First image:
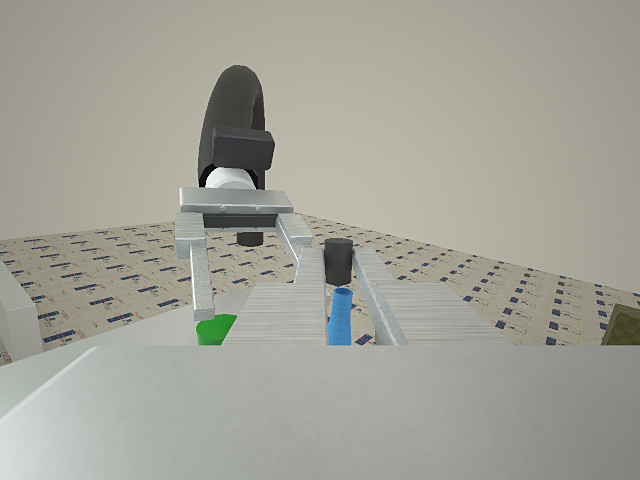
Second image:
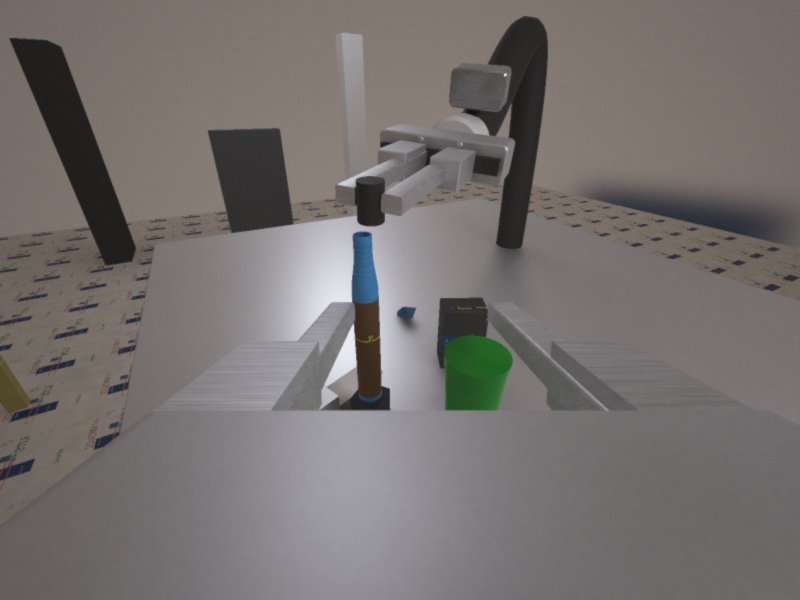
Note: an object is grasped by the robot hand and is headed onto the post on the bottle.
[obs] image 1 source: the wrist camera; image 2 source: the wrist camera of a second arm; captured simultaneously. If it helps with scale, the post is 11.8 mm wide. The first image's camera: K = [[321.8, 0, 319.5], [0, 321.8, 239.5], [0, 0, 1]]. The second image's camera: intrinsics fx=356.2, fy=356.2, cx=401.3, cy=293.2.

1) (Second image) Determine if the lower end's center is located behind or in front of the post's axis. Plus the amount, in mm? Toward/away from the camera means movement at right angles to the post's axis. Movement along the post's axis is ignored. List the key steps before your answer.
The second image: lower end at (371, 221), post at (362, 234)
The first image: lower end at (337, 281), post at (343, 291)
Let g be the gap along the axis, d the offset away from the second image's camera, and s the offset to the right in the second image
s ≈ 5.7 mm
In the second image it looks 7.5 mm out along the axis: 0.95 g + 0.32 d = 7.5
In the first image it looks 5.4 mm out along the axis: 0.92 g - 0.33 d - 0.23 s = 5.4
Solving: g = 7.6 mm, d = 0.9 mm
Answer: behind, 0.9 mm
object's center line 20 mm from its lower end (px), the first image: (338, 248)
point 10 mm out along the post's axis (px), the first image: (345, 275)
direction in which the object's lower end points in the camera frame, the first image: [-0.02, 0.98, 0.19]
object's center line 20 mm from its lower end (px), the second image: (370, 188)
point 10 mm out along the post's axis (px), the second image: (361, 218)
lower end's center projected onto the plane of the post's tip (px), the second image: (371, 233)
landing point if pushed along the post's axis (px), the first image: (336, 293)

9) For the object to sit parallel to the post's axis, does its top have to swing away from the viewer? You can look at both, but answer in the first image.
no
